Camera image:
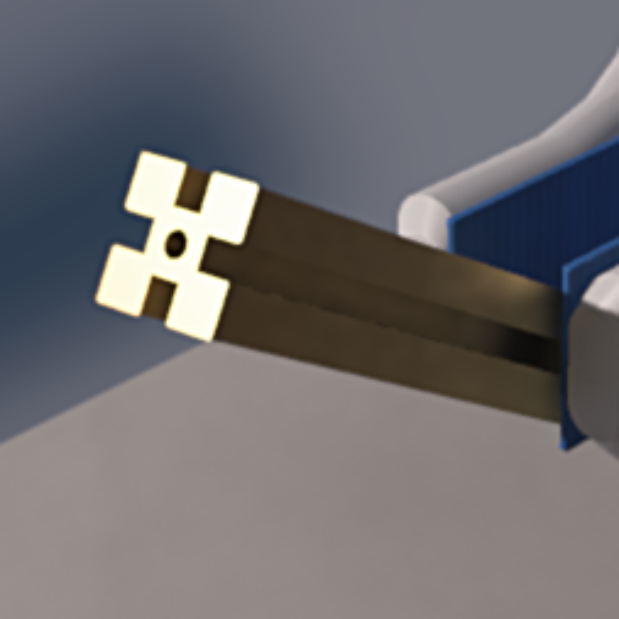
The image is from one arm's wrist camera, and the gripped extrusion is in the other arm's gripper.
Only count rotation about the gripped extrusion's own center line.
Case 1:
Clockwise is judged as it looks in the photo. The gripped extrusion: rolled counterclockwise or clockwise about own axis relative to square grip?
counterclockwise
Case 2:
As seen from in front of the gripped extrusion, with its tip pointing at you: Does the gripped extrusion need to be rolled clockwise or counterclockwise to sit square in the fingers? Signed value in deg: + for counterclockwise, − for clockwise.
-6
